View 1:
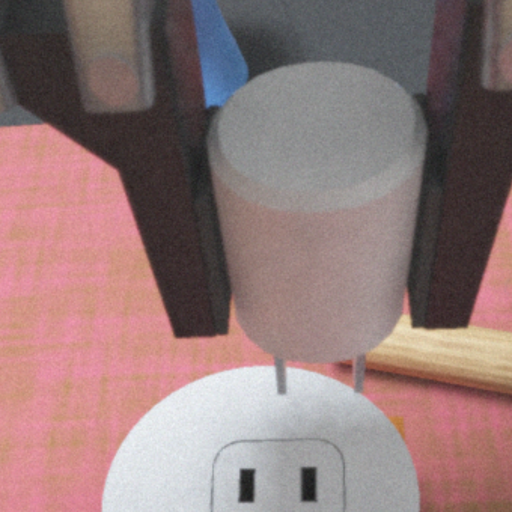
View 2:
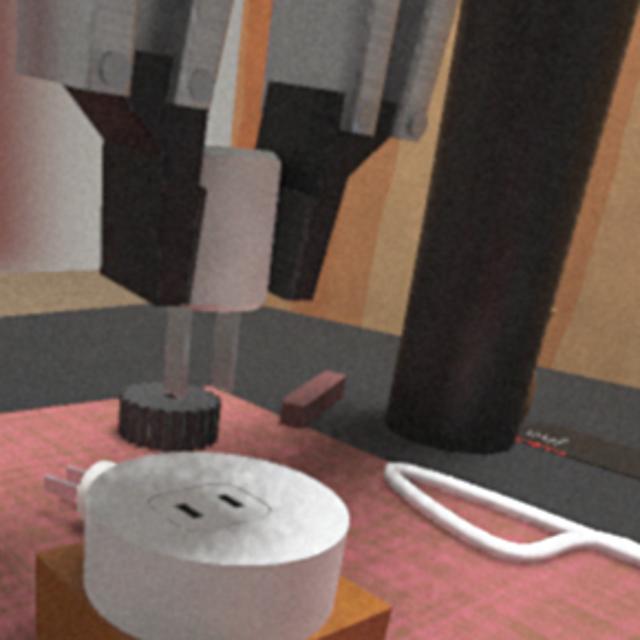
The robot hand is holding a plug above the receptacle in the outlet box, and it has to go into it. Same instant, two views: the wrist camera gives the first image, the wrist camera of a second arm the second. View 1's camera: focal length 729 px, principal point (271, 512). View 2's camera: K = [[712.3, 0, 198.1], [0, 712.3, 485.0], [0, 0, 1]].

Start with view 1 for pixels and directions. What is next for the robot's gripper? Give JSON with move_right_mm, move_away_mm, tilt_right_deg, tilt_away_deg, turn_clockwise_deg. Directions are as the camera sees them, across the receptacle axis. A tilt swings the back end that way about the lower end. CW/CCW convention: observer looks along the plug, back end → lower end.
{"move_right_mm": -9.2, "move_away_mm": -2.6, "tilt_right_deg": 0, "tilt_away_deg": 1, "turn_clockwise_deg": 0}
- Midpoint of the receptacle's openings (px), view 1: (277, 484)
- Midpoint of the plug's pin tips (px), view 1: (319, 379)
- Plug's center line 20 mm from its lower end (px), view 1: (318, 297)
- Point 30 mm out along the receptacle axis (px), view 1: (266, 399)
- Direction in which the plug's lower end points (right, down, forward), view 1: [0.07, 0.43, 0.90]
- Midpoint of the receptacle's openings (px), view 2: (210, 505)
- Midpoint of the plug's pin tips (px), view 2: (198, 391)
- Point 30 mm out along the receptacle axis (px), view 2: (222, 386)
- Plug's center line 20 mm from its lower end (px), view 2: (205, 296)
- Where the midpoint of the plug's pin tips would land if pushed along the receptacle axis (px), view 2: (187, 518)
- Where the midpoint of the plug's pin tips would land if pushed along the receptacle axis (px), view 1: (321, 470)
